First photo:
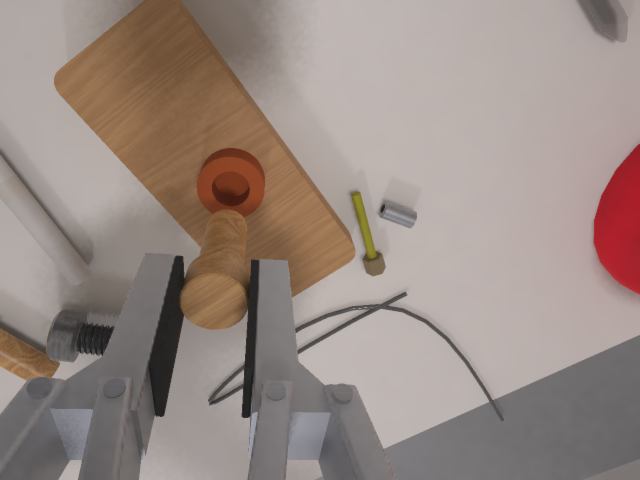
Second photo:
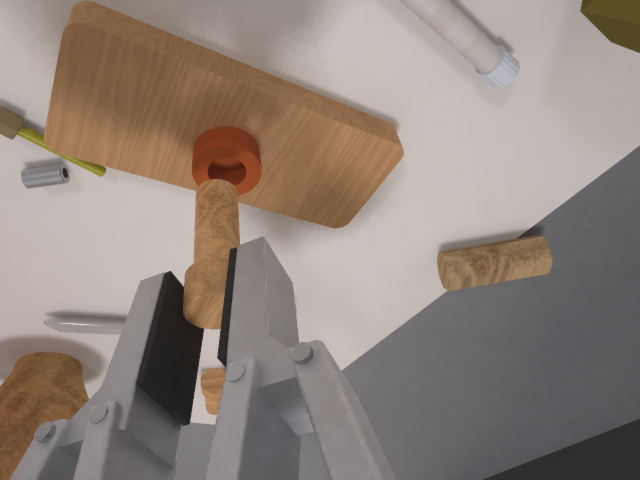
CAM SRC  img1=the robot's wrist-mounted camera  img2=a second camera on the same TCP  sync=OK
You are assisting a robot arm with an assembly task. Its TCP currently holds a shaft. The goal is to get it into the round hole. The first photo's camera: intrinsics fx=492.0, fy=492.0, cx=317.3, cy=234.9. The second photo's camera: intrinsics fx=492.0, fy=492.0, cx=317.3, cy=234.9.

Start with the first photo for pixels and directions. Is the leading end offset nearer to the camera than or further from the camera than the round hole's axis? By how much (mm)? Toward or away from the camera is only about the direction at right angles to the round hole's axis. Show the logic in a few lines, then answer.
The first photo: leading end at (227, 227), round hole at (230, 189)
The second photo: leading end at (217, 194), round hole at (227, 172)
Let g be the gap along the axis, d the offset away from the first photo's camera, and s the offset to the right in the first photo
s ≈ 1.2 mm
In the first photo it looks 14.4 mm out along the axis: 0.38 g + 0.93 d - 0.01 s = 14.4
In the second photo it looks 7.8 mm out along the axis: 0.67 g - 0.7 d + 0.26 s = 7.8
Solving: g = 19.2 mm, d = 7.7 mm
Final answer: 7.7 mm further
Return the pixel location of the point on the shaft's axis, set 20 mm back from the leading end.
(222, 253)
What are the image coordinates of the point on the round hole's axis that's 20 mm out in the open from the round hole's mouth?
(227, 209)
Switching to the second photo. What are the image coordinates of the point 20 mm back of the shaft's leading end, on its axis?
(217, 236)
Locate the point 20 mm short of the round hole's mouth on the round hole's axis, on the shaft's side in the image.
(228, 208)
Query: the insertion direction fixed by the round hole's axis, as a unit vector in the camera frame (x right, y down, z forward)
[-0.14, -0.75, 0.64]
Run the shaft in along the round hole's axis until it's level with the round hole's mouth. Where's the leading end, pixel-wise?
(216, 159)
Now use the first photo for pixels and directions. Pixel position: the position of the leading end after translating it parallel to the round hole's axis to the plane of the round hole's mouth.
(230, 206)
